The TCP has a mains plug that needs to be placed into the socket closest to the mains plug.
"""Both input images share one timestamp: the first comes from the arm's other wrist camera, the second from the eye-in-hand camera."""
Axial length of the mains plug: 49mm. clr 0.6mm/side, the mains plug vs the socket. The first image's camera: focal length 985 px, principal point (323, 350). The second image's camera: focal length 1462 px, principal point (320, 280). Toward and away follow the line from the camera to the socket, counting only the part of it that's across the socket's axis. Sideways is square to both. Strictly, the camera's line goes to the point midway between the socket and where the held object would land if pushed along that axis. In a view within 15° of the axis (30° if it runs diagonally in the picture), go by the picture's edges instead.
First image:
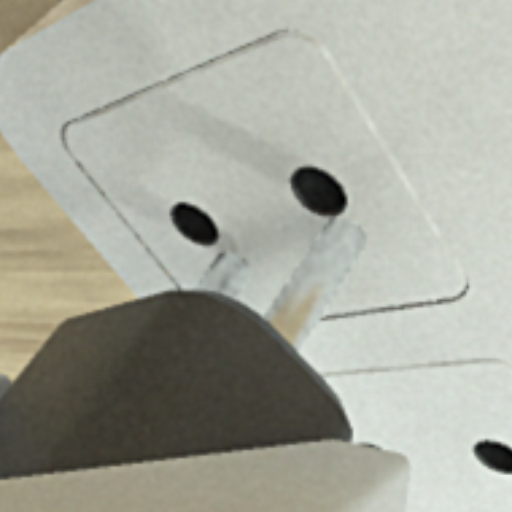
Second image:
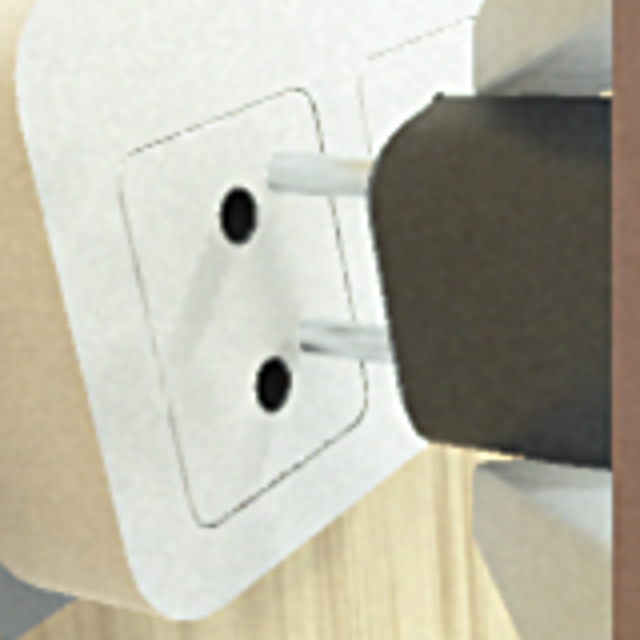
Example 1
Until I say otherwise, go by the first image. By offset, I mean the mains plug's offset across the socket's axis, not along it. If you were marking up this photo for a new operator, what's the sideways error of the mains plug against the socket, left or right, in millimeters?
Right, 5.4 mm
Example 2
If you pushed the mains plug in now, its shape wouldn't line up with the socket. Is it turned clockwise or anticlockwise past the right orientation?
It's turned anticlockwise past it.
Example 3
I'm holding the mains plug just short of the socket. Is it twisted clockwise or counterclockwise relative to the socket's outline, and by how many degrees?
Counterclockwise, 6 degrees.
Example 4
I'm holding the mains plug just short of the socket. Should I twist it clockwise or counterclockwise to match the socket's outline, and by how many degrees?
Clockwise, 6 degrees.
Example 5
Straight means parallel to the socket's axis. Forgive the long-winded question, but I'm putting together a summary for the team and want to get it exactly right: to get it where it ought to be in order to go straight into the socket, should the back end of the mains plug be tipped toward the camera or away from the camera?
Toward
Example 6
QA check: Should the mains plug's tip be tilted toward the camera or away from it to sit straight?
The tip should be tilted 5° away from the camera.
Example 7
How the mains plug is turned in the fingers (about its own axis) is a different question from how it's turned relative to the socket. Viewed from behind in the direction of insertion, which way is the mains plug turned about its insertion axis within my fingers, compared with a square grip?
Anticlockwise
